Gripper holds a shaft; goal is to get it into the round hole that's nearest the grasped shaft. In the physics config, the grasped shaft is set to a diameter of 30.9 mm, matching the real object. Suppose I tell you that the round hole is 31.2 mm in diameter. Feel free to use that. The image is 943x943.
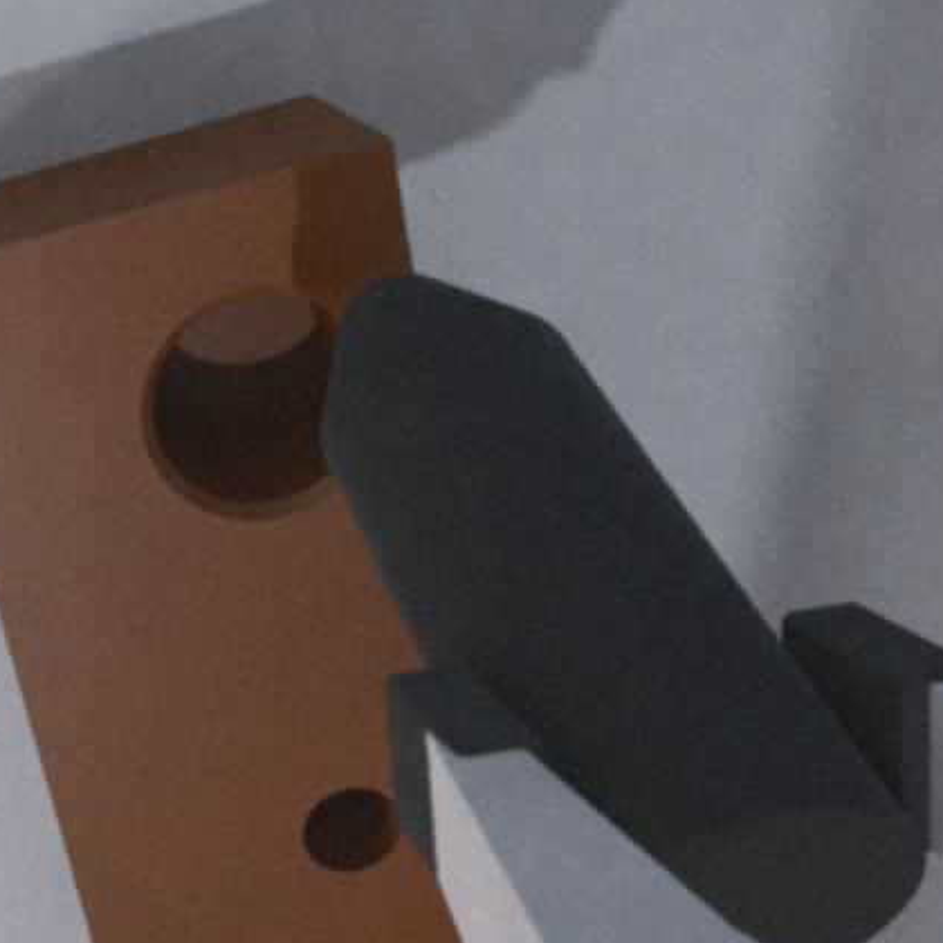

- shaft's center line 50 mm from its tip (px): (559, 601)
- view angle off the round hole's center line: 25°
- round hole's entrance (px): (265, 405)
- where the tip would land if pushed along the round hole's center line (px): (362, 291)
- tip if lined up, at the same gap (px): (290, 438)

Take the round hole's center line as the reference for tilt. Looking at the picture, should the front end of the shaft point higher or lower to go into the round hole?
lower

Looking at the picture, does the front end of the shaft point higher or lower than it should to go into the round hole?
higher
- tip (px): (394, 318)

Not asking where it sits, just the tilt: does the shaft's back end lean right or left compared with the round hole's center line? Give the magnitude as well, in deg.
right, 4°

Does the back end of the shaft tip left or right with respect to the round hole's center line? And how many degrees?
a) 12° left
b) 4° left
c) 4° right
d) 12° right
c
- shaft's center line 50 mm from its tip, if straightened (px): (563, 464)

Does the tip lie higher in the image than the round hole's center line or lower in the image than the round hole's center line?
higher
